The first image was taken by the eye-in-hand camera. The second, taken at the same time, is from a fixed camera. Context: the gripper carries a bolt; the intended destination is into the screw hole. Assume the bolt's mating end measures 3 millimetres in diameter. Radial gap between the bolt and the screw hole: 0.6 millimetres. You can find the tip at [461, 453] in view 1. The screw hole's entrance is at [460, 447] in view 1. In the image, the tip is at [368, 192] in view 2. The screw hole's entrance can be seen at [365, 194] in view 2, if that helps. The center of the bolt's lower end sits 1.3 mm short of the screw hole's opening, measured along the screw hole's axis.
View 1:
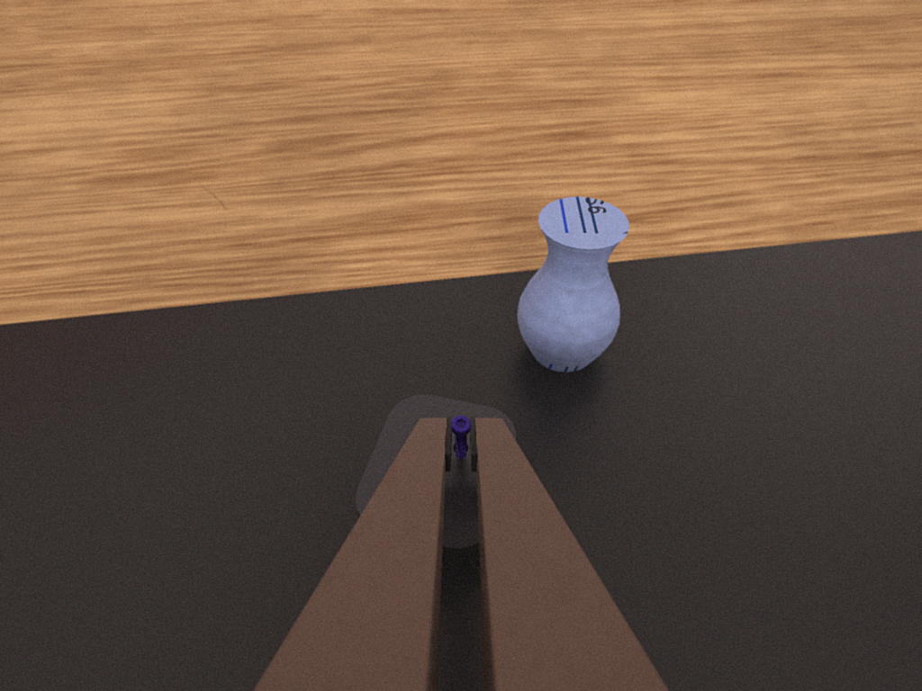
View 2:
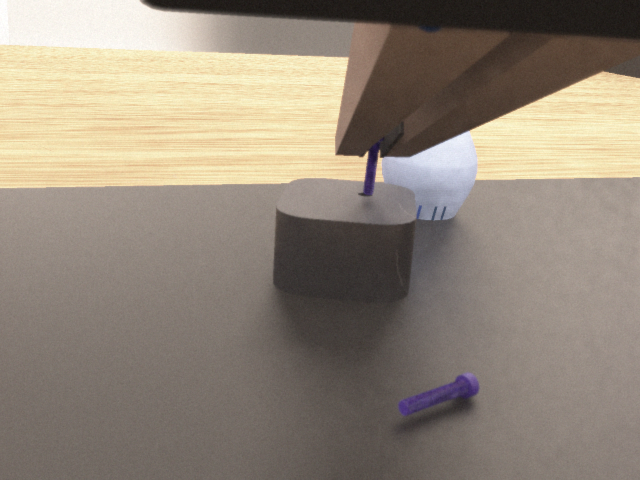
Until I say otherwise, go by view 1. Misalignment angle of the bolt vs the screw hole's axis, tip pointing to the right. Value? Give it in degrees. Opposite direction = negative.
0.0
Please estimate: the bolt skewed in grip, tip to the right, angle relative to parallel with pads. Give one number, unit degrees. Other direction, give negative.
0.0
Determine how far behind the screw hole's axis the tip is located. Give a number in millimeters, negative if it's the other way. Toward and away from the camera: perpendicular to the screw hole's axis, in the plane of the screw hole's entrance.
-3
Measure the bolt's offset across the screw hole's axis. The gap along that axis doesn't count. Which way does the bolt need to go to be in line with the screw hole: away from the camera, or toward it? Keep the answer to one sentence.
It needs to go away from the camera.
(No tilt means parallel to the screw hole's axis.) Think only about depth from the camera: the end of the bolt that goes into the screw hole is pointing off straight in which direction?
Away from the camera
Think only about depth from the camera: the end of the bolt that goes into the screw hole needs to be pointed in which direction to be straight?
Toward the camera
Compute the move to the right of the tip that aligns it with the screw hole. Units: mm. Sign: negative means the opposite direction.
0
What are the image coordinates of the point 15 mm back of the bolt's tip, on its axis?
[461, 429]
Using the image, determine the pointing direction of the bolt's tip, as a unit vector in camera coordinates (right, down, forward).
[0.00, 0.54, 0.84]
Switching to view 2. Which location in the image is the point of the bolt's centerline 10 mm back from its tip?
[372, 159]
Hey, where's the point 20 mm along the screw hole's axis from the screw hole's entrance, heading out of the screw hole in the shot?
[371, 123]
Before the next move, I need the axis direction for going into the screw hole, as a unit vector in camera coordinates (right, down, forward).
[-0.06, 0.95, 0.31]
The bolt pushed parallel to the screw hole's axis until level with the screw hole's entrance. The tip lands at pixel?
[367, 197]
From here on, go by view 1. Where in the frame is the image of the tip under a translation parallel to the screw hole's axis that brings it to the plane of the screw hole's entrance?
[461, 456]
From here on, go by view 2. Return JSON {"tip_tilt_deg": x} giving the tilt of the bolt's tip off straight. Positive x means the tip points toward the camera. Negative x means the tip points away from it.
{"tip_tilt_deg": -10.8}
